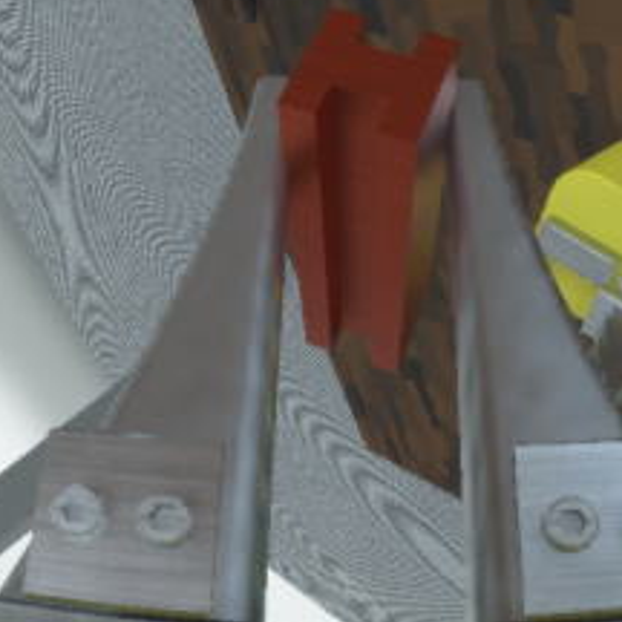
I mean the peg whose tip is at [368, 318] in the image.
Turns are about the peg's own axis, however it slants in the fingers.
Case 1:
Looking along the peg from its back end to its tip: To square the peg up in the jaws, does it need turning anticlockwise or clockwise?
Anticlockwise

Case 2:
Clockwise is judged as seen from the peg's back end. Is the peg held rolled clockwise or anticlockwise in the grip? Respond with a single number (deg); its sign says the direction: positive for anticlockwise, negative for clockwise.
-19.8

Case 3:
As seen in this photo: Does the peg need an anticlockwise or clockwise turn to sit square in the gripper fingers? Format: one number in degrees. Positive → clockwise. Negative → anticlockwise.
-19.8

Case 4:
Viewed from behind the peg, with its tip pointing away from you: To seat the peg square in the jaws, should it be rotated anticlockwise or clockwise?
Anticlockwise
